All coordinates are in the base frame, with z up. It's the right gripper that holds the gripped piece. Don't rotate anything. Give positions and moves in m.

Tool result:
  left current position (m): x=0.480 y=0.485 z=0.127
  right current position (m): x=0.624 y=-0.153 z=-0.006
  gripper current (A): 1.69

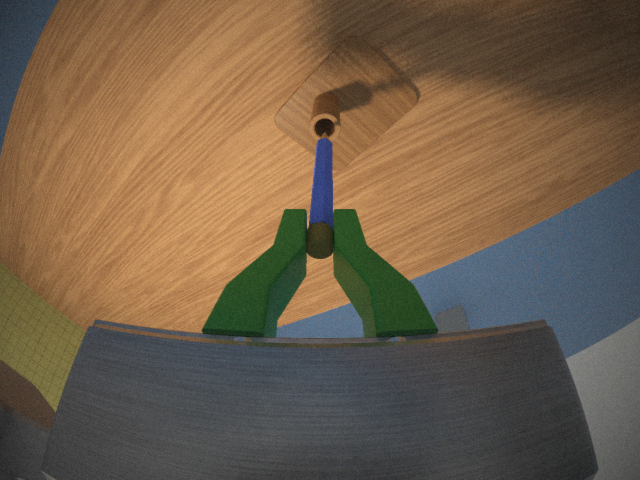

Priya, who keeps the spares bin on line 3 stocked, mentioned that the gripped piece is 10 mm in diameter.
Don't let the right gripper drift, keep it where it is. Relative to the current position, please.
x=0.000 y=0.000 z=0.000
